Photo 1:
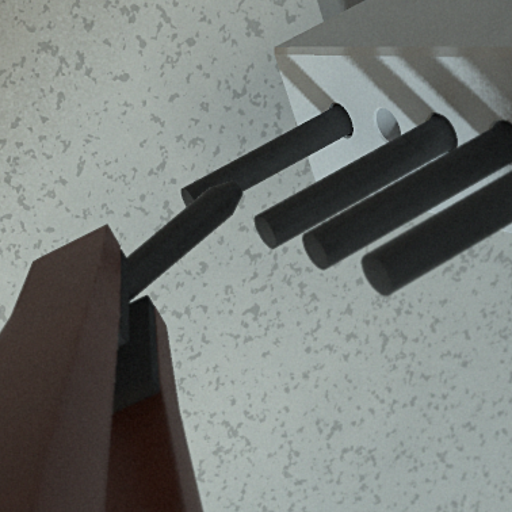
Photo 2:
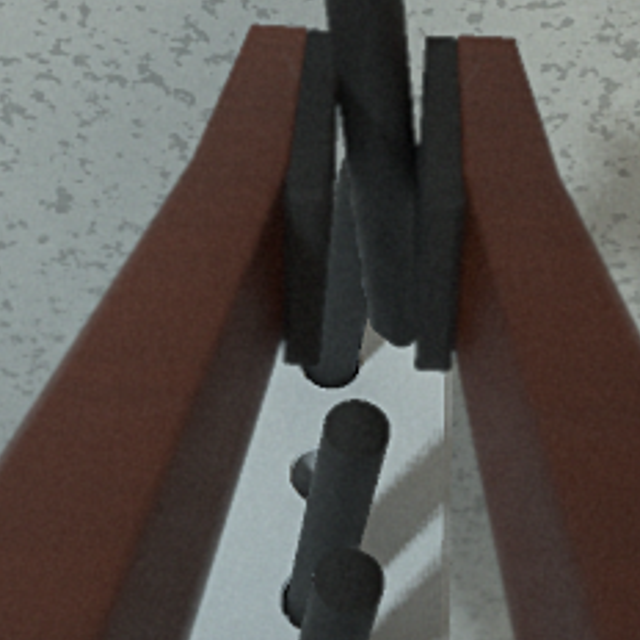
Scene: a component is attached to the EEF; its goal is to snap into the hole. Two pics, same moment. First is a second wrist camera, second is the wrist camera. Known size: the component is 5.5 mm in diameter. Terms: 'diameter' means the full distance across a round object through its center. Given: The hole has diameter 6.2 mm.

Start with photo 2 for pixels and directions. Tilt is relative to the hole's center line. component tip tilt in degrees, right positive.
12
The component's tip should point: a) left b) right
a
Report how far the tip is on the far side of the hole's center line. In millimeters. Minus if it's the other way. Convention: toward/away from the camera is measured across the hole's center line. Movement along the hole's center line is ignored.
-1
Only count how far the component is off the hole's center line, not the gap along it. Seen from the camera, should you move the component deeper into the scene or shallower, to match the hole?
Deeper
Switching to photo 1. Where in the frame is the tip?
(237, 187)
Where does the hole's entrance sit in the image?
(387, 126)
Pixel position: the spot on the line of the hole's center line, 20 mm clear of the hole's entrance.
(285, 182)
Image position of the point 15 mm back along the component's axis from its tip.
(163, 249)
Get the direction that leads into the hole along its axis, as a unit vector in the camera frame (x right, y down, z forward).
[0.86, -0.48, 0.16]
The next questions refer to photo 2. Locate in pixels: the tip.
(402, 334)
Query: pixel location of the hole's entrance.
(323, 474)
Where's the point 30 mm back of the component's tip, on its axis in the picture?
(376, 104)
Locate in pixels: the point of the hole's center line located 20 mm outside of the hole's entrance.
(347, 366)
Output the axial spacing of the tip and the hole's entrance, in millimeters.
29 mm
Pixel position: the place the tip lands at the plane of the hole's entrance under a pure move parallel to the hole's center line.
(360, 495)
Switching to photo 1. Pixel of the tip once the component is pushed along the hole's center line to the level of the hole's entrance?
(388, 105)
